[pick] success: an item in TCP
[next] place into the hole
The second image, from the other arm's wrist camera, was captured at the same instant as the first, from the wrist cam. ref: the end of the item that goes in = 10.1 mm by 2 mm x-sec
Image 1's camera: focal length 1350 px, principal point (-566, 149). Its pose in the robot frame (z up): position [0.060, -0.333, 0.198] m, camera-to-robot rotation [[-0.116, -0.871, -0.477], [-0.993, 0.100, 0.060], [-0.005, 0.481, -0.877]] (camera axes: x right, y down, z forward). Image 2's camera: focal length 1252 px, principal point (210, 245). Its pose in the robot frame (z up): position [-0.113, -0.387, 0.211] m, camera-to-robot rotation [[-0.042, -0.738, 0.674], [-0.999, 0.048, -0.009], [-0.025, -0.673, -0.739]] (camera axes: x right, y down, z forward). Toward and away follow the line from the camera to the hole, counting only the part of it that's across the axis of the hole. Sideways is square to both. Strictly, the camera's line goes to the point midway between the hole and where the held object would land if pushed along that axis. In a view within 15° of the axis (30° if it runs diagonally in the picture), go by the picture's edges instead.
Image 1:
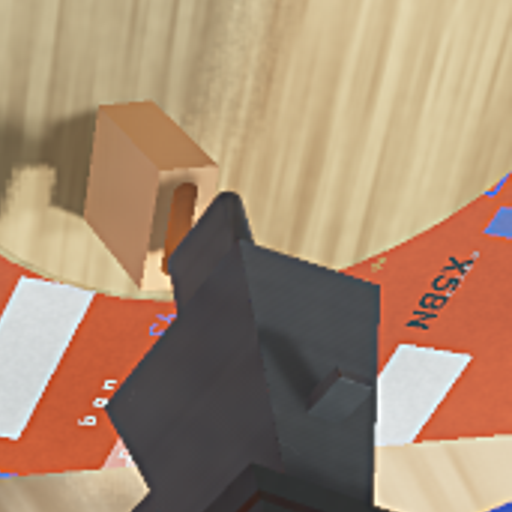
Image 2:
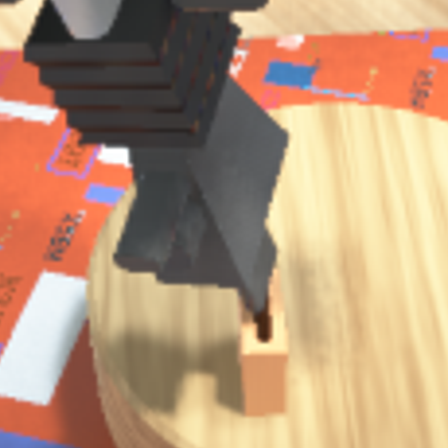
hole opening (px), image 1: (179, 230)
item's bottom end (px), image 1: (202, 230)
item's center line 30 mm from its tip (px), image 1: (266, 485)
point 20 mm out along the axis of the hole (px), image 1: (298, 362)
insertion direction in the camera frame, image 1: [0.00, -0.48, 0.88]
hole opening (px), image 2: (262, 309)
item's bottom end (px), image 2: (263, 280)
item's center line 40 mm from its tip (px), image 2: (150, 65)
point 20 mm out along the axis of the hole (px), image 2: (262, 195)
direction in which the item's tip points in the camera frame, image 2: [0.31, 0.55, 0.78]
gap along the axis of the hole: 3.3 mm
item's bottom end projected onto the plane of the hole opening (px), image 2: (263, 297)
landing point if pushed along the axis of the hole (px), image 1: (185, 211)
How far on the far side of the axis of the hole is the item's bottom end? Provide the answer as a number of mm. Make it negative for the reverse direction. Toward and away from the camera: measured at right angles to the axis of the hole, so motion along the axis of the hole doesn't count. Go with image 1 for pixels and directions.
-1.4
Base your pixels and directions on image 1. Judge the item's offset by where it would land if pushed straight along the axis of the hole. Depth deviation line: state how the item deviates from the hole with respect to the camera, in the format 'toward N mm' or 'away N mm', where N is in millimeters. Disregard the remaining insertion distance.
toward 1.4 mm
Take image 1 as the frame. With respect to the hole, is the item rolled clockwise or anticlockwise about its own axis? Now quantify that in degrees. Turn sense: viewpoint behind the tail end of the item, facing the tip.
clockwise, 19°
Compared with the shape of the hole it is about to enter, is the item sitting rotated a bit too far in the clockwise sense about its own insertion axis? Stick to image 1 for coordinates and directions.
Yes
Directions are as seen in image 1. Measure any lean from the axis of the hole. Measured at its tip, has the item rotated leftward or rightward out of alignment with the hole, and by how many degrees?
Rightward, 17°
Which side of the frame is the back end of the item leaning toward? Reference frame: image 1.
Left
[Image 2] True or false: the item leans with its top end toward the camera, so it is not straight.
True
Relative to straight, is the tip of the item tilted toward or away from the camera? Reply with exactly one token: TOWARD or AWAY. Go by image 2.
AWAY
